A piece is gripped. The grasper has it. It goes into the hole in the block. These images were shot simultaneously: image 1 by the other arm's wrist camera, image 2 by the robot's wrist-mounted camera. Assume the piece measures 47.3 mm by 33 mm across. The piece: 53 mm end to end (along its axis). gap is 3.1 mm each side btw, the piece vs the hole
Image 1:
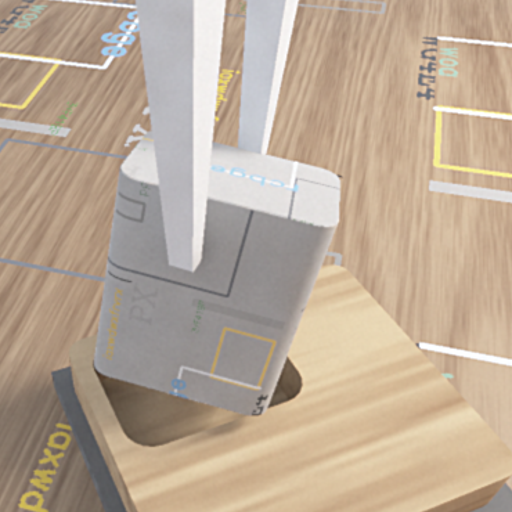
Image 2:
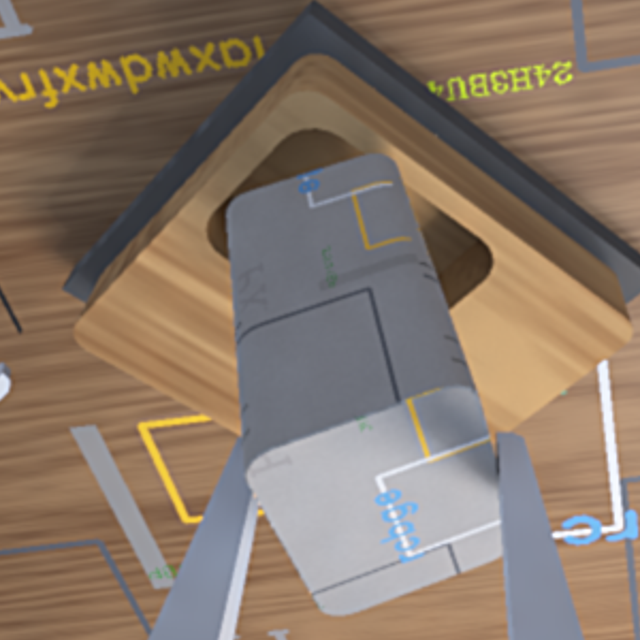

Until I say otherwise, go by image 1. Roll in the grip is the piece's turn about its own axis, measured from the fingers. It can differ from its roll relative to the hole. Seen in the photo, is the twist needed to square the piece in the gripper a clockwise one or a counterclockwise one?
It's a clockwise twist.

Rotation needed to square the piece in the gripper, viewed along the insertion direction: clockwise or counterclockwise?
Clockwise

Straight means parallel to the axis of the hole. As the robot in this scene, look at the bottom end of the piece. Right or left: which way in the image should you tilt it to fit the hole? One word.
right

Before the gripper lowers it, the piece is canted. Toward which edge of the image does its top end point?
Right

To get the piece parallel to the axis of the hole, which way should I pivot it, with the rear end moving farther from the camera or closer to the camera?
Closer

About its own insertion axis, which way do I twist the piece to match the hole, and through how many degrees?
Counterclockwise, through 37 degrees.

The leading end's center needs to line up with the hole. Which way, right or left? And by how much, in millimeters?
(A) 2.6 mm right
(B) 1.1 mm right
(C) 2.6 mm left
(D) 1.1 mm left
A

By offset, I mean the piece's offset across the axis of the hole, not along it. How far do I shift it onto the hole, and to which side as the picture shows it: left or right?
2.6 mm to the right
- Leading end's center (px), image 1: [187, 359]
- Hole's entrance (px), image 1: [196, 371]
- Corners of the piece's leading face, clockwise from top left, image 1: [121, 307], [276, 349], [265, 421], [88, 371]
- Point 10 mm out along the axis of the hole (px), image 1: [197, 347]
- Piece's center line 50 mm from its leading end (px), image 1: [231, 187]
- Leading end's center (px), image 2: [338, 260]
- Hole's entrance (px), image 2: [351, 248]
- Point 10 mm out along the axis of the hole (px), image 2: [347, 281]
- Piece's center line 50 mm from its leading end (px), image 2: [389, 491]
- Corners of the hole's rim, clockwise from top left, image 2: [307, 112], [510, 259], [388, 361], [190, 236]
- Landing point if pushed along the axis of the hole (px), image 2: [341, 240]
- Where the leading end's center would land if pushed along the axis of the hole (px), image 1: [186, 374]
